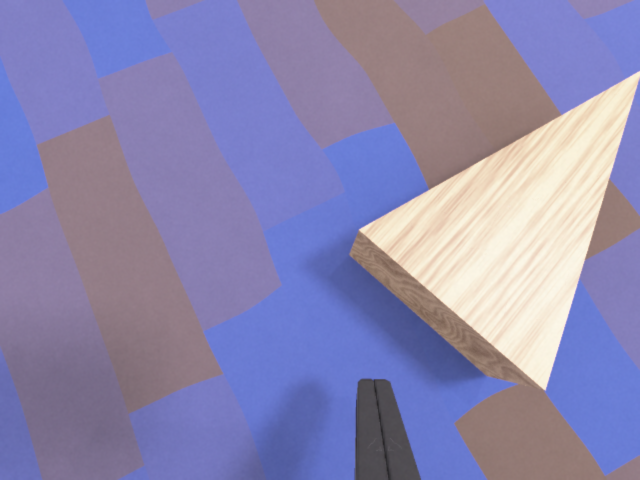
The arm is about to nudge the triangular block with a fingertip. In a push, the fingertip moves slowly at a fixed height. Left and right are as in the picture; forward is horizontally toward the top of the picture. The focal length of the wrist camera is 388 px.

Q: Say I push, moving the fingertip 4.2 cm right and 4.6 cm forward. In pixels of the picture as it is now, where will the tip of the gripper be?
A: (502, 232)

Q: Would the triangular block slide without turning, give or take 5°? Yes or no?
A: Yes
